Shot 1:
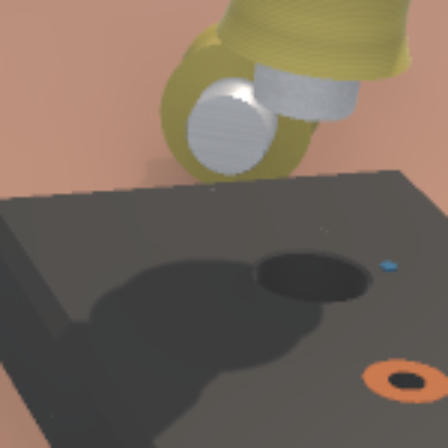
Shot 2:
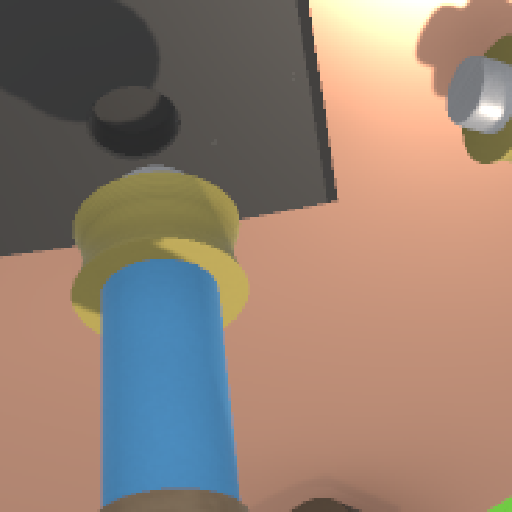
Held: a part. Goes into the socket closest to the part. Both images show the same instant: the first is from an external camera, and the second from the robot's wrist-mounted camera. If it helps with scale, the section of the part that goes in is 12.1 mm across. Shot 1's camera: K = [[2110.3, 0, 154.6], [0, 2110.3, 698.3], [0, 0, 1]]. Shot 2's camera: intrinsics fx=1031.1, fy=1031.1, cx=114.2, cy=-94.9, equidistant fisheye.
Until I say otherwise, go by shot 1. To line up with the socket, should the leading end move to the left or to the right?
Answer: right
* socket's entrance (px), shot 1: (312, 275)
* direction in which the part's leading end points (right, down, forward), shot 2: [-0.01, -0.49, 0.87]
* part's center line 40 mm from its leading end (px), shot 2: (167, 442)
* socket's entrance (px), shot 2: (133, 123)
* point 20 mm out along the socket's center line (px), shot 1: (332, 114)

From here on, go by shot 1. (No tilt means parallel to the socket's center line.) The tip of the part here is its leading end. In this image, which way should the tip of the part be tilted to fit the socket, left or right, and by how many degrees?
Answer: Right, 3 degrees

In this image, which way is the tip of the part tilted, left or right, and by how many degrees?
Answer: Left, 3 degrees
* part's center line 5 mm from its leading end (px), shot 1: (310, 60)
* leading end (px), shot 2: (154, 195)
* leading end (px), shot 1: (302, 102)
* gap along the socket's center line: 20.2 mm
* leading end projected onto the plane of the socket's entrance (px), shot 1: (283, 264)
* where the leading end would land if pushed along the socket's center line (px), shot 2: (152, 108)

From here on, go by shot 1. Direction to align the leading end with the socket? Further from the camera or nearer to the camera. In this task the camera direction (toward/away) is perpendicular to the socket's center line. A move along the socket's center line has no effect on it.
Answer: nearer

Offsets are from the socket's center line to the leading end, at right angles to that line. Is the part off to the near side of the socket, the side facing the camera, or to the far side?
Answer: far
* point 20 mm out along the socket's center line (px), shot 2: (133, 210)

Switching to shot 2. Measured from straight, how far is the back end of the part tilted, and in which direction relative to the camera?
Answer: 4°, away from the camera

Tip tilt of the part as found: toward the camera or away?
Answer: As found, the tip is tilted 4° toward the camera.

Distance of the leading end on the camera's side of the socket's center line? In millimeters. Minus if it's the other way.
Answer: 2.9
